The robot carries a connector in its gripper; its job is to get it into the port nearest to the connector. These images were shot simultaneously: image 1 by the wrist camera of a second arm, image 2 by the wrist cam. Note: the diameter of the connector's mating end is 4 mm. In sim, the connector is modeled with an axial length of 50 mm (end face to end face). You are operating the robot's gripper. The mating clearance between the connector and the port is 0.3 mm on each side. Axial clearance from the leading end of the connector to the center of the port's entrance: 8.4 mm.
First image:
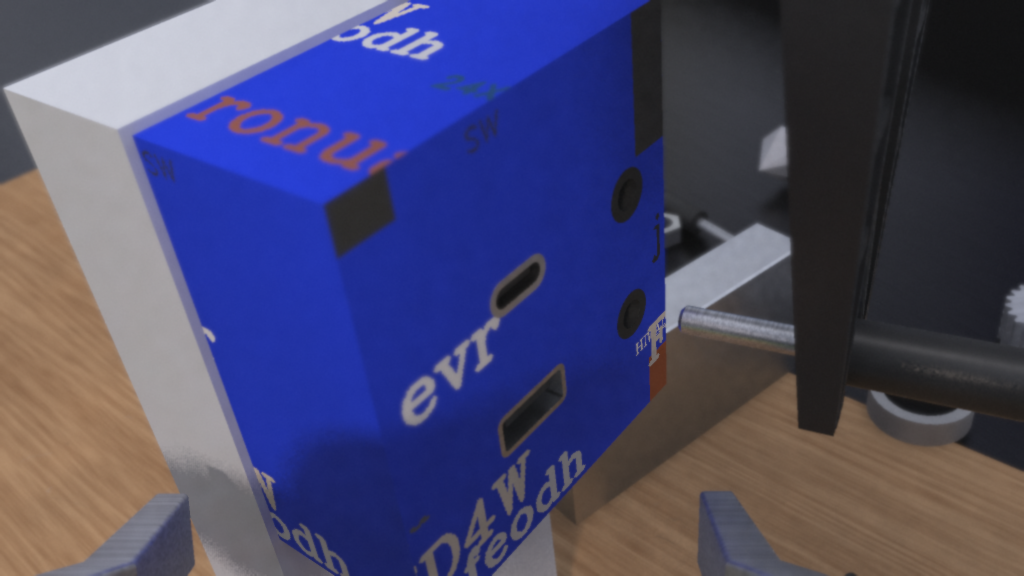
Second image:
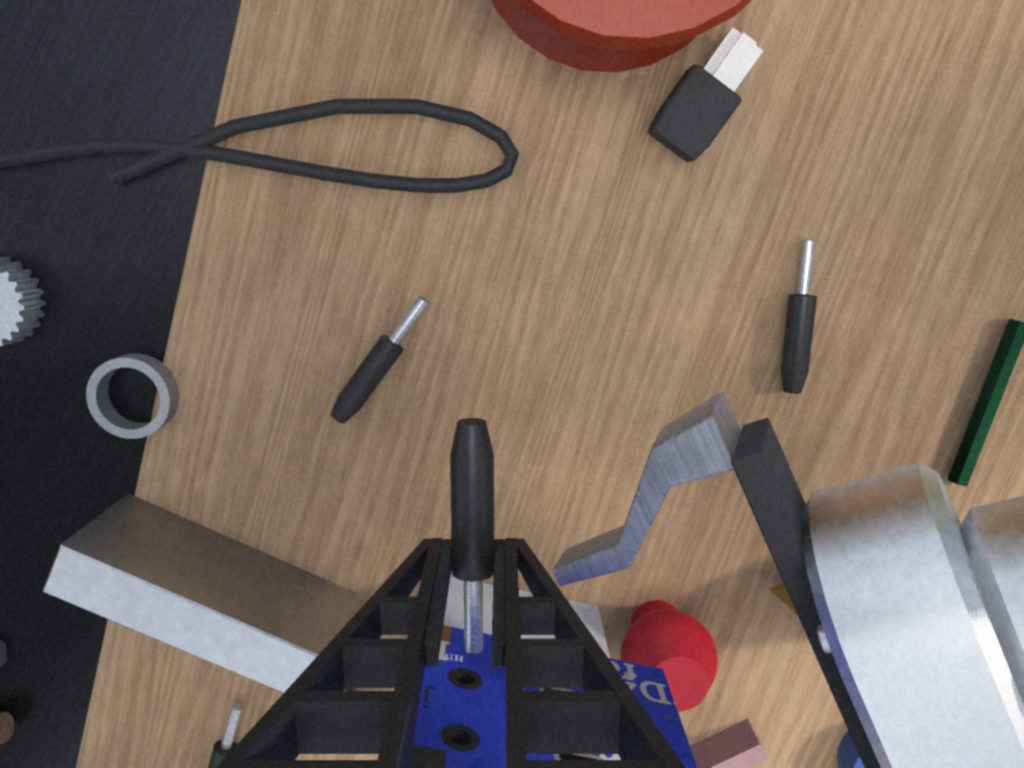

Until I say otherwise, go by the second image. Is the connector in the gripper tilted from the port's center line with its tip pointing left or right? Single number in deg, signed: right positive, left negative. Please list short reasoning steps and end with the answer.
Tip at [473, 650]
50 mm back along its center line: [471, 422]
If it were straight, that would be at [525, 427]
The difference has a component of 53.2 px left
At about 5.03 px/mm, that's 53.2 / 5.03 = 10.6 mm
Its rear end leans asin(10.6 / 50) = 12° that way, so its tip points right
Final answer: 12

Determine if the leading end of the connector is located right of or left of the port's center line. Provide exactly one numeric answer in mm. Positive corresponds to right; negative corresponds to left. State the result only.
0.5

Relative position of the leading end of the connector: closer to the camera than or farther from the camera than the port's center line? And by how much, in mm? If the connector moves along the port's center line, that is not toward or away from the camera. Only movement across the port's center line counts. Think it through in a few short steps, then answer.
The second image: tip at [473, 650], port at [465, 678]
The first image: tip at [681, 318], port at [631, 314]
Let g be the gap along the axis, d the offset away from the second image's camera, and s the offset to the right in the second image
s ≈ 0.5 mm
In the second image it looks 5.7 mm out along the axis: 0.85 g + 0.53 d = 5.7
In the first image it looks -1.7 mm across the axis (down is positive): 0.79 d + 0.61 s = -1.7
Solving: g = 8.3 mm, d = -2.5 mm
Final answer: closer, 2.5 mm

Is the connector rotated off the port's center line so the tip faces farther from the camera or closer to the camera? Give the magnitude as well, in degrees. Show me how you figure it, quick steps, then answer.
If it were straight, the connector would be seen about 60° from end-on
It's seen about 59° from end-on
Its rear end leans 60 - 59 = 1° closer to the camera, so its tip points farther from the camera
Final answer: farther, 1°

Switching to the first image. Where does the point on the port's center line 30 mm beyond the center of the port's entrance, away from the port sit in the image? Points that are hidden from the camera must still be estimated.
[829, 385]

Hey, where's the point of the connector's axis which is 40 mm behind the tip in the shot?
[997, 379]

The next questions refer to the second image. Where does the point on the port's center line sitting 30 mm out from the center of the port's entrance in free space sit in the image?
[494, 552]

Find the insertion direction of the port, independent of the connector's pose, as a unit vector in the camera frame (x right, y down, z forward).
[-0.21, 0.96, 0.21]

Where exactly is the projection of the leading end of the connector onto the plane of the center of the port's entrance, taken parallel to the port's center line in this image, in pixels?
[465, 685]

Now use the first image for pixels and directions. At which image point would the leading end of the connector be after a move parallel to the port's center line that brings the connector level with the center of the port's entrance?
[630, 300]
